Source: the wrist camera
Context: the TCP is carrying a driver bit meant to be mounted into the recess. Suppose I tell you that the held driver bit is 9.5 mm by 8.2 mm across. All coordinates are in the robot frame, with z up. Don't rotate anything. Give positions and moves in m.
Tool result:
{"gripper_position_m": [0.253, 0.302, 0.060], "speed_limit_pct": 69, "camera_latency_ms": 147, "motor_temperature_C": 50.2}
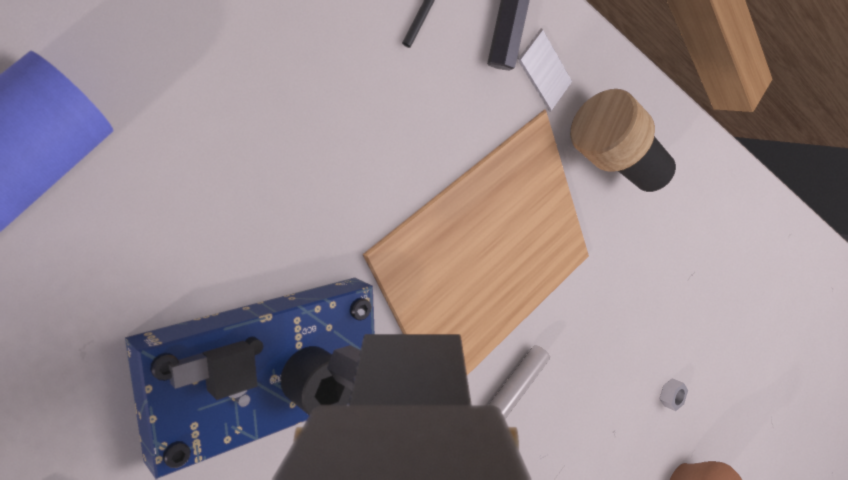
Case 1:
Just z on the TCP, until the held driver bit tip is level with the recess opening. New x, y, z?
[0.253, 0.302, 0.051]
